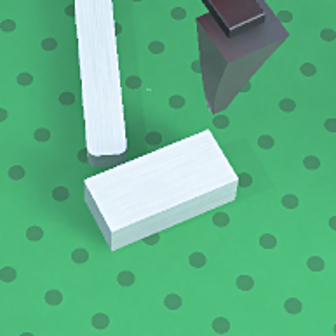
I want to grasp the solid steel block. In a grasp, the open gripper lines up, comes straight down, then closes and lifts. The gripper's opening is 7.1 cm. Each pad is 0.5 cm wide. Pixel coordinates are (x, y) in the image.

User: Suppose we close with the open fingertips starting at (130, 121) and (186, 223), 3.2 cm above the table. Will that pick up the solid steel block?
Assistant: No
